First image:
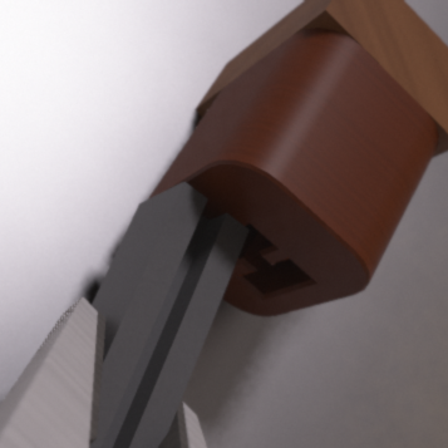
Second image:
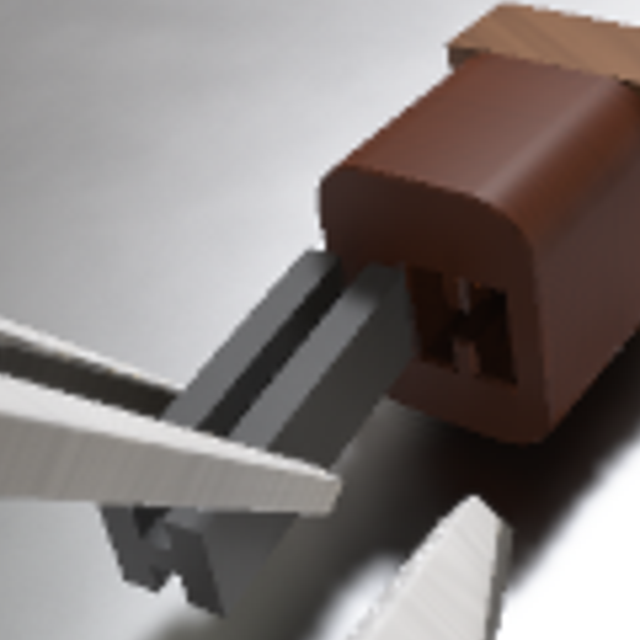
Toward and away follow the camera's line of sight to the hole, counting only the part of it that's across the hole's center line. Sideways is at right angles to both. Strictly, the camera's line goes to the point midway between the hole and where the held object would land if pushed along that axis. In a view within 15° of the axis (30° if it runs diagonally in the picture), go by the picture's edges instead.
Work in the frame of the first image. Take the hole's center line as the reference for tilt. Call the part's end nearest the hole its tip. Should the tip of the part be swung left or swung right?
It should be swung right.
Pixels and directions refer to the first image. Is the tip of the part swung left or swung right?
It's swung left.
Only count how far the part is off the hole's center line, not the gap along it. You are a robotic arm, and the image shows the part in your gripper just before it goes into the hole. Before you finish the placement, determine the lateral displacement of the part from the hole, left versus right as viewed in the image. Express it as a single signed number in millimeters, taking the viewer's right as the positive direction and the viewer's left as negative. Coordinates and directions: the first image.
-15 mm
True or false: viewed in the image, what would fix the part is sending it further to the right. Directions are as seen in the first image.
True
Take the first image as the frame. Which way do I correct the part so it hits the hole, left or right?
right
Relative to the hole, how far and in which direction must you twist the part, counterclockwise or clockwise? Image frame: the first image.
Twist it 4° counterclockwise.
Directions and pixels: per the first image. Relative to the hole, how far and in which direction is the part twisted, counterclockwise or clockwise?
It's twisted 4° clockwise.
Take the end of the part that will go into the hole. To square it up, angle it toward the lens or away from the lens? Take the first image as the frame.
Away from the lens
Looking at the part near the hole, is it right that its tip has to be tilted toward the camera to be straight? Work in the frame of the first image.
No
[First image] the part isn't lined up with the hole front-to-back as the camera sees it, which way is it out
forward, toward the camera
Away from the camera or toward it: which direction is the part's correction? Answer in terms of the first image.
Away from the camera.
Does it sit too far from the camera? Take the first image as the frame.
No.
